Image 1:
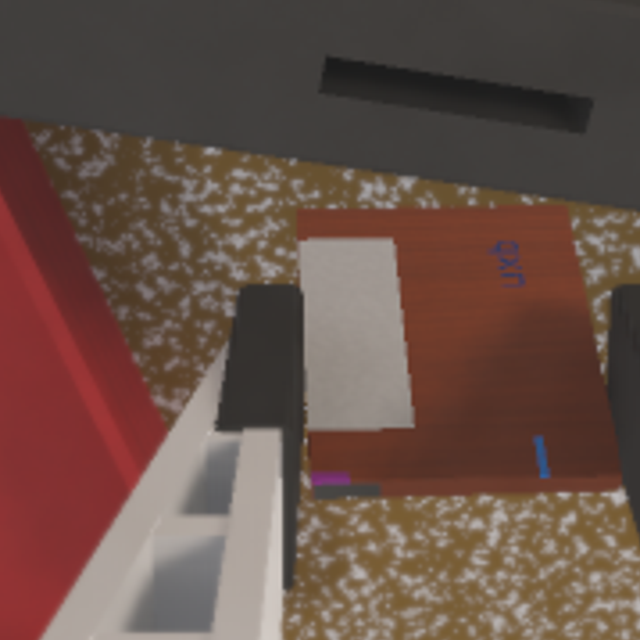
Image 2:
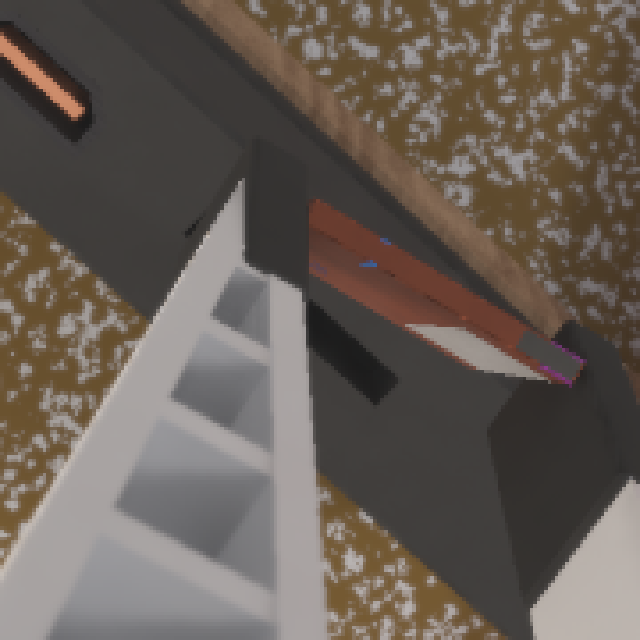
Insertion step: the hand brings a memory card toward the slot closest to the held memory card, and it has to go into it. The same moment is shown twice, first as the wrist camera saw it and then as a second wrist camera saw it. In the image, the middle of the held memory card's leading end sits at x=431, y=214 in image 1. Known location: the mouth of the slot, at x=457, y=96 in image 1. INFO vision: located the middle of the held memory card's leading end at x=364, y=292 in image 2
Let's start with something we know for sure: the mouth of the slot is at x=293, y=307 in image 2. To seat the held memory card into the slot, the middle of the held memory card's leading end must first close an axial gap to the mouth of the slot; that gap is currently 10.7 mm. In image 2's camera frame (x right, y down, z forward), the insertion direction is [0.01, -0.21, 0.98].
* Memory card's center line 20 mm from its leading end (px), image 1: x=452, y=375
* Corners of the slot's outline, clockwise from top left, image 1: x=325, y=55, x=595, y=98, x=585, y=134, x=318, y=93
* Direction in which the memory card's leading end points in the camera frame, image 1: [-0.06, -0.70, 0.71]
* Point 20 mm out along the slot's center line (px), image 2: x=291, y=357
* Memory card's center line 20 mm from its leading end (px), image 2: x=411, y=292
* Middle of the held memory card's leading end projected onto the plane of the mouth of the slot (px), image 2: x=361, y=269
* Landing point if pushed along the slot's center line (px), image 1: x=416, y=165
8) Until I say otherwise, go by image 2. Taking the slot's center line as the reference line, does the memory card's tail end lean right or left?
Right
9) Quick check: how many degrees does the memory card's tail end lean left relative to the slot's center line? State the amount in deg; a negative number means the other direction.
-9
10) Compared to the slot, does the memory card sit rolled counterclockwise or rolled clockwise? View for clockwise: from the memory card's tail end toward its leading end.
Counterclockwise
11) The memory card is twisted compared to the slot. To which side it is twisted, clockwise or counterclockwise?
Counterclockwise
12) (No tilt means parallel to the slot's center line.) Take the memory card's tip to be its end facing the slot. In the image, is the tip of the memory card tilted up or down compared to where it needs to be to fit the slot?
down
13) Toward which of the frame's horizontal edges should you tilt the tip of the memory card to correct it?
Toward the top edge
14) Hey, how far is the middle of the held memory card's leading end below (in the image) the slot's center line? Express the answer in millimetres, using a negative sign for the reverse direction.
-4
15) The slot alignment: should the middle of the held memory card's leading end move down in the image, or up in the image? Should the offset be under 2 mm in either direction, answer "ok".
Down
